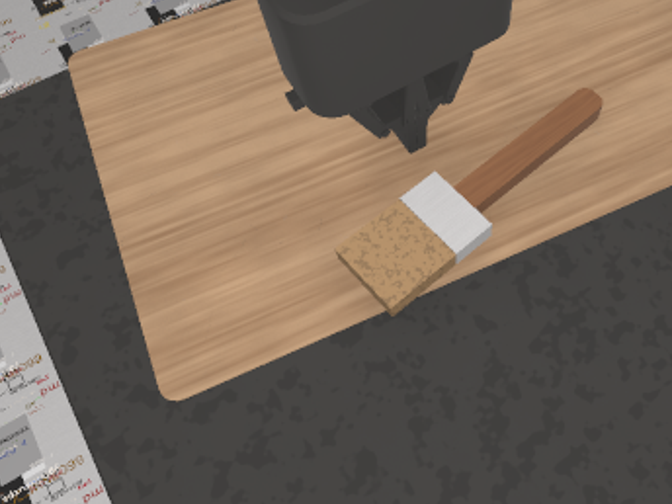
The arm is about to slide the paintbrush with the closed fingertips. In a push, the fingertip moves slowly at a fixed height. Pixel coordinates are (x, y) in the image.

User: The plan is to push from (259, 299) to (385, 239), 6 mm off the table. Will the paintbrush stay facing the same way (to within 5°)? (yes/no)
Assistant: yes
